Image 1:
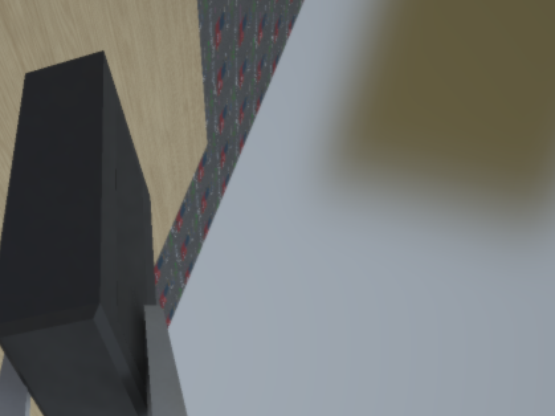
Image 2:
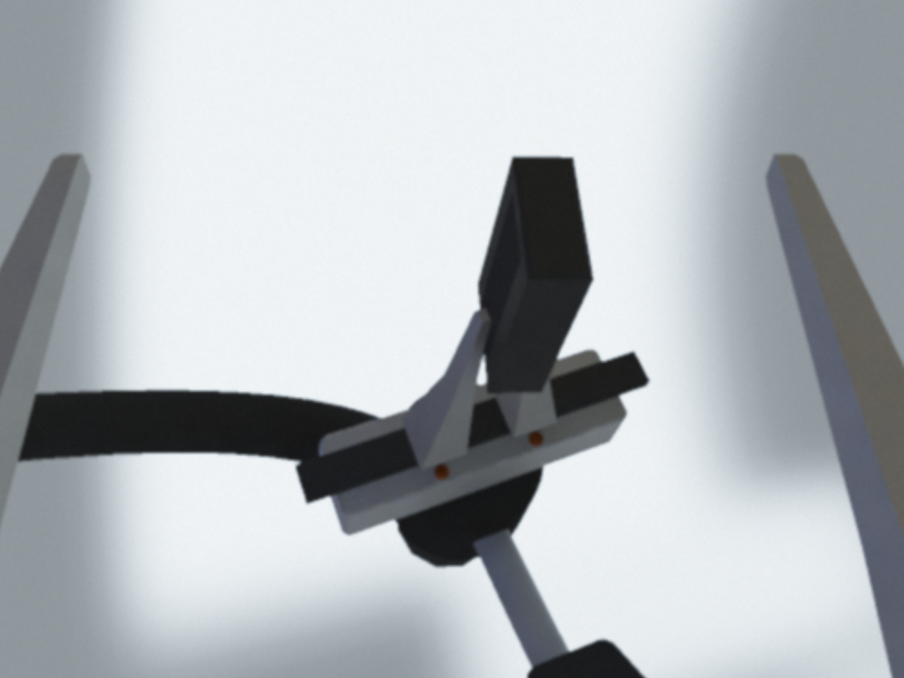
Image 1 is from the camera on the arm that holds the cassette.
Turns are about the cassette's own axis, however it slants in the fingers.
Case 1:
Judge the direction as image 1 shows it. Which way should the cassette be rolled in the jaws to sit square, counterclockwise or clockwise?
clockwise
